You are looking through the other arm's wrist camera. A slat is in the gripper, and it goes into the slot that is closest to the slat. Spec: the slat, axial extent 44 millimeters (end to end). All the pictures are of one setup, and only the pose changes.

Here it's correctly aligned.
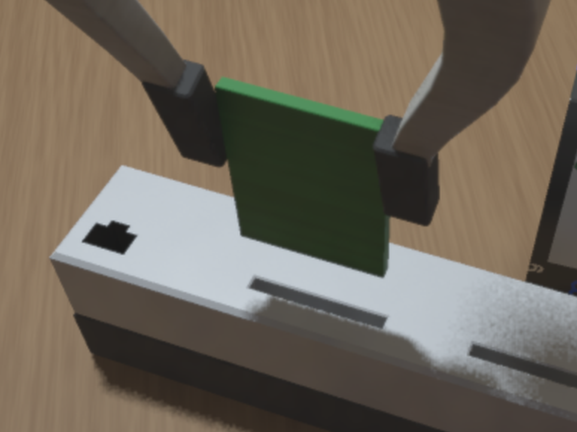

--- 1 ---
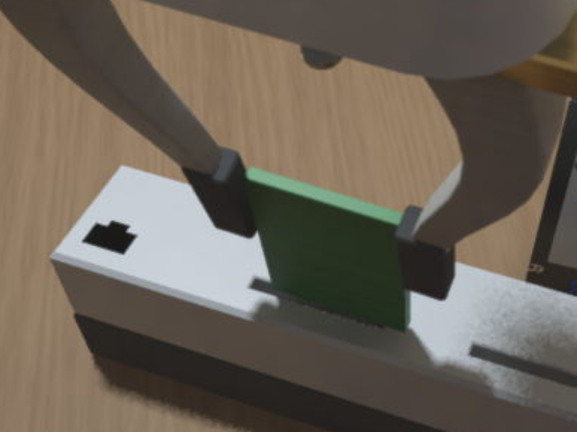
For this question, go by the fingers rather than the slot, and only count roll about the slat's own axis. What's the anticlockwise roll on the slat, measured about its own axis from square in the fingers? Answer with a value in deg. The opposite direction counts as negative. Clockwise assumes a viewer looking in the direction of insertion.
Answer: 0
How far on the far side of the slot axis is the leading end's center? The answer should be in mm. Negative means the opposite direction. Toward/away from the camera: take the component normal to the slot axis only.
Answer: -3
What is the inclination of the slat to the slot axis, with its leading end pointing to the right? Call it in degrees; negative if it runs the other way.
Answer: 3
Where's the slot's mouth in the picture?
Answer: (317, 301)
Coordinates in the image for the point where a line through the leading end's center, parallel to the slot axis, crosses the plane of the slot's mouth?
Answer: (341, 309)

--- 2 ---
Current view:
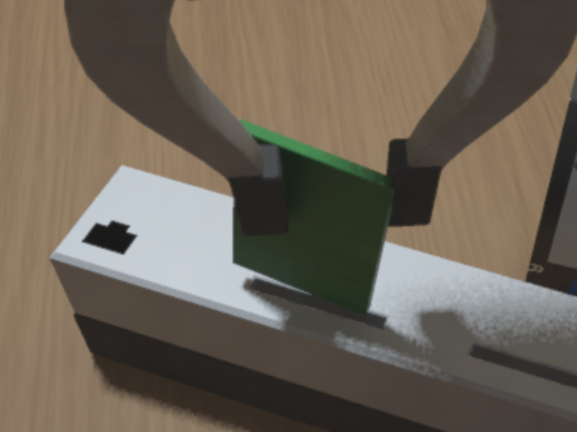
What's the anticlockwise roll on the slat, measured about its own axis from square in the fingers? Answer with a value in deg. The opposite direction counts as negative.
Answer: -27
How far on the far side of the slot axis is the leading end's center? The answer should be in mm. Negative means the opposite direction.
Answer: 2
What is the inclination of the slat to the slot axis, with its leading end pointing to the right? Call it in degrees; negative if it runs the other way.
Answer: -7
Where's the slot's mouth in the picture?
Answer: (317, 301)
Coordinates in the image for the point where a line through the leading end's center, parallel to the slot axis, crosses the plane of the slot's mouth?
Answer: (302, 297)

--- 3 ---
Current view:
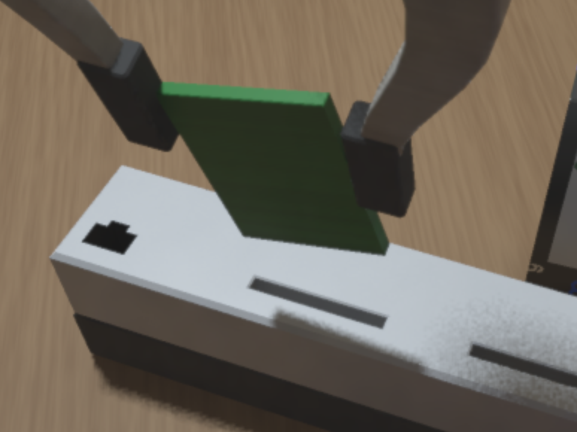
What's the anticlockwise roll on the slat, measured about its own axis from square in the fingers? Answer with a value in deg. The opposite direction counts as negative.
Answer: 1
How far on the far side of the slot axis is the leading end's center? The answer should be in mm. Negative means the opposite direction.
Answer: -3
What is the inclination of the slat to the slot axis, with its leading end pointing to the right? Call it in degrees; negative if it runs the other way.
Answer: 15
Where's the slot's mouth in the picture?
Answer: (317, 301)
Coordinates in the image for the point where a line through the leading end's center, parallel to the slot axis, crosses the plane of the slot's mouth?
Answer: (319, 311)

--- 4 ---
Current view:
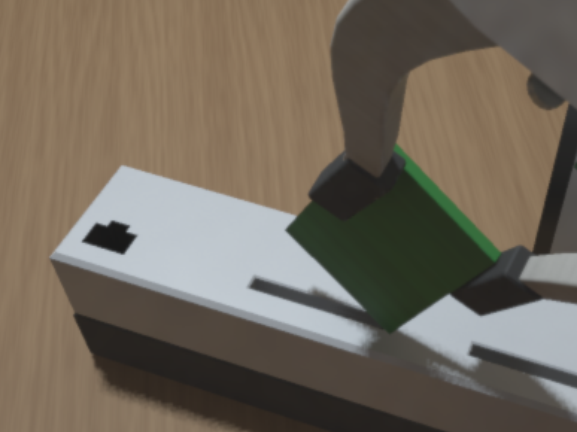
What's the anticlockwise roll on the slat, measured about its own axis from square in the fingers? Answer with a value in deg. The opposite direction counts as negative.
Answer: -14
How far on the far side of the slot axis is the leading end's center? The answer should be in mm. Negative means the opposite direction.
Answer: -1
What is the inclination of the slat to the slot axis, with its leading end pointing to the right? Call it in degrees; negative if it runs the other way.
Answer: -27
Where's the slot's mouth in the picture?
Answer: (317, 301)
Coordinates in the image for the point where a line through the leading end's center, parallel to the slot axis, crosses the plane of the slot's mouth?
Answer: (342, 303)

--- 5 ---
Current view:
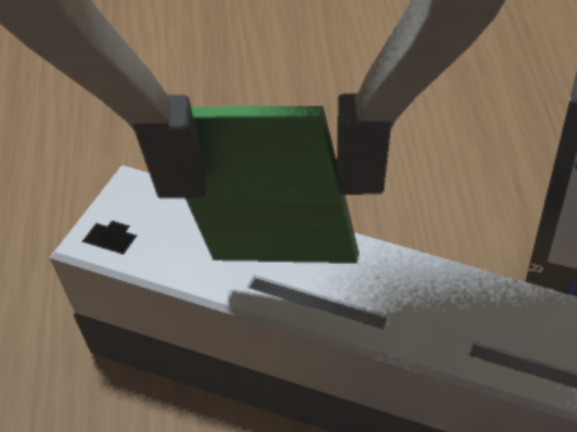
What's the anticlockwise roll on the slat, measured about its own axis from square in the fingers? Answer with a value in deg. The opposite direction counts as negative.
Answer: -13
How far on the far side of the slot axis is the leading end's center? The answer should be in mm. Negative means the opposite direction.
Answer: 3
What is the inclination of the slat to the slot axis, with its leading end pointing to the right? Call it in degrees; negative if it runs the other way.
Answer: 9
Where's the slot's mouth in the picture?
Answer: (317, 301)
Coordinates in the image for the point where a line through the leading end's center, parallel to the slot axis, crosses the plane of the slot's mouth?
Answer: (289, 293)

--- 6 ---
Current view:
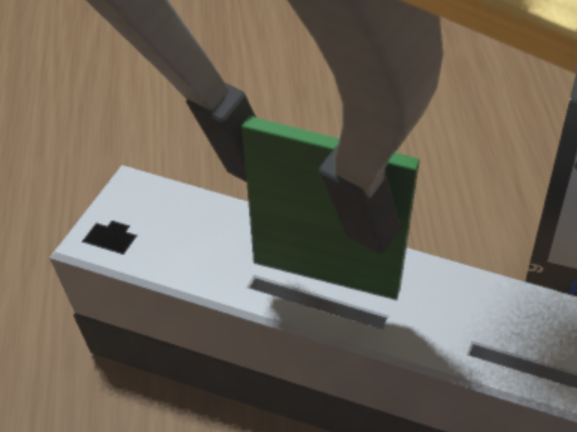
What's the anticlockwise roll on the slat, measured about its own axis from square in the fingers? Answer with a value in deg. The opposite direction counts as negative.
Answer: 20
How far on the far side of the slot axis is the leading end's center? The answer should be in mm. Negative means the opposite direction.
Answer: -2
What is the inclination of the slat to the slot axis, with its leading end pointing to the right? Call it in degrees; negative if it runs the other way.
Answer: -3
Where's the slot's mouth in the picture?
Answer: (317, 301)
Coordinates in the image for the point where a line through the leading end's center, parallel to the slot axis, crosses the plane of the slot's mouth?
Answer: (328, 306)

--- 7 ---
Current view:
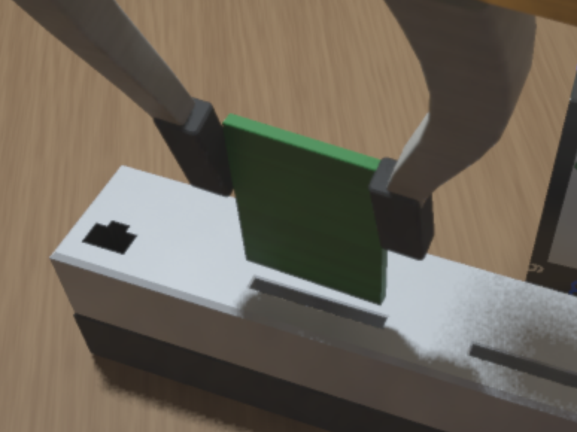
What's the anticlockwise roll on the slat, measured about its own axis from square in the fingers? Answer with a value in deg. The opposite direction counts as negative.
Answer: 0
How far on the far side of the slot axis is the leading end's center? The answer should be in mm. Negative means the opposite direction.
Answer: 0
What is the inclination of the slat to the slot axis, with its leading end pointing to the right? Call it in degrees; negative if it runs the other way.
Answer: 0
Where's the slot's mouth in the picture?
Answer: (317, 301)
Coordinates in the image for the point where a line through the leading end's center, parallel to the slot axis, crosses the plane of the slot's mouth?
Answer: (317, 301)
